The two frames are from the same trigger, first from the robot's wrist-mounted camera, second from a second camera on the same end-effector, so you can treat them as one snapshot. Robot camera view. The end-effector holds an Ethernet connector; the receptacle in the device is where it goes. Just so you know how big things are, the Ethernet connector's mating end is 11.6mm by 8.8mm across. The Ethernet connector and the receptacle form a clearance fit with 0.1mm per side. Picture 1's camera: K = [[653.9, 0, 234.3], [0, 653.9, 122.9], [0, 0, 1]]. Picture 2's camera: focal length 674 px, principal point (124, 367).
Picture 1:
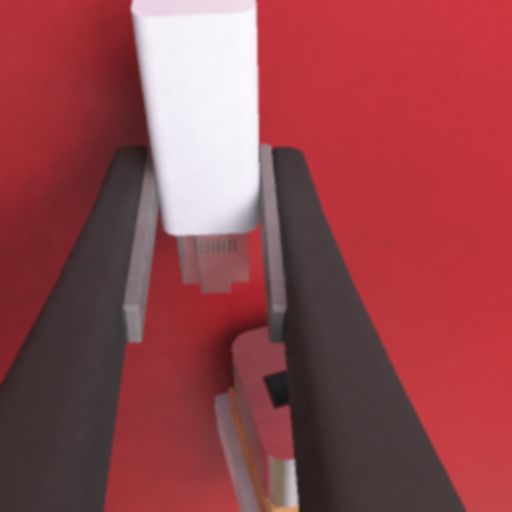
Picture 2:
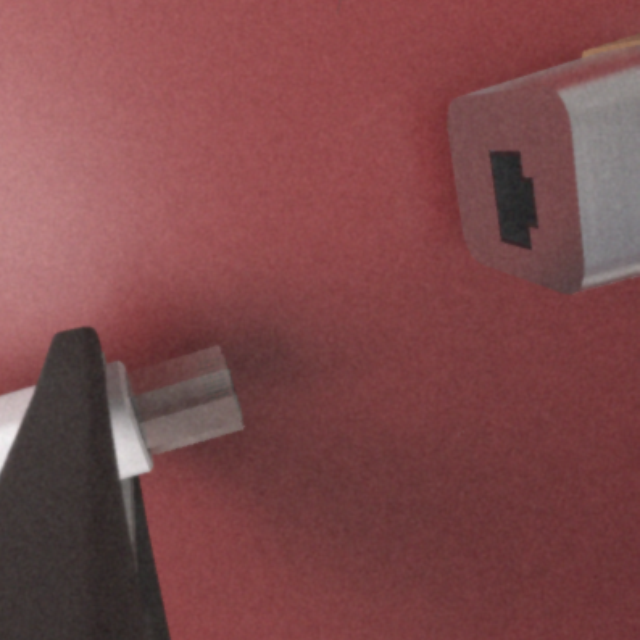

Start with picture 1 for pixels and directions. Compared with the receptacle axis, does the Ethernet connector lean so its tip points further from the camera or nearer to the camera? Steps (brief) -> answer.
If it were straight, the Ethernet connector would be seen about 42° from end-on
It's seen about 40° from end-on
Its rear end leans 42 - 40 = 2° nearer to the camera, so its tip points further from the camera
=> further
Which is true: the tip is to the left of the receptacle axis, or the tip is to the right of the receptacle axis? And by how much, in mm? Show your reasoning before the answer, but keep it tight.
Tip at (216, 268), receptacle at (296, 384)
Gap along the axis ≈ 43.1 mm
Pushed straight in, it lands at (227, 404)
Its miss has a component of 68.9 px to the left
Scale that way ≈ 4.55 px/mm
Offset = 68.9 / 4.55 = 15.1 mm
=> 15.1 mm left
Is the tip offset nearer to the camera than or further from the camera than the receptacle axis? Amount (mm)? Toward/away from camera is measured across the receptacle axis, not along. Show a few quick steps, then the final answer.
Picture 1: tip at (216, 268), receptacle at (296, 384)
Picture 2: tip at (232, 386), receptacle at (510, 199)
Let g be the gap along the axis, d the offset away from picture 1's camera, and s the offset to the right in picture 1
s ≈ -15.2 mm
In picture 1 it looks 18.5 mm out along the axis: 0.54 g + 0.84 d + 0.08 s = 18.5
In picture 2 it looks 40.6 mm out along the axis: 0.91 g + 0.37 d - 0.21 s = 40.6
Solving: g = 42.7 mm, d = -4.0 mm
=> 4.0 mm nearer
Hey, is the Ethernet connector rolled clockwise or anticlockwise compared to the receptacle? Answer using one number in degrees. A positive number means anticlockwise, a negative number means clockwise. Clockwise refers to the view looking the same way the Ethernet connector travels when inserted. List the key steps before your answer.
Across its tip, its midline runs from (183, 269) to (248, 267)
Matched to the receptacle, that would run from (184, 276) to (247, 261)
So it's rolled about 15° clockwise
=> -15
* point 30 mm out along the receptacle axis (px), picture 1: (298, 295)
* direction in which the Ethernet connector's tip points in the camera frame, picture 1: [0.03, 0.79, 0.61]
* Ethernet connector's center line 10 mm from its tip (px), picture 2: (169, 405)
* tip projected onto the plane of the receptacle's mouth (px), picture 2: (523, 306)
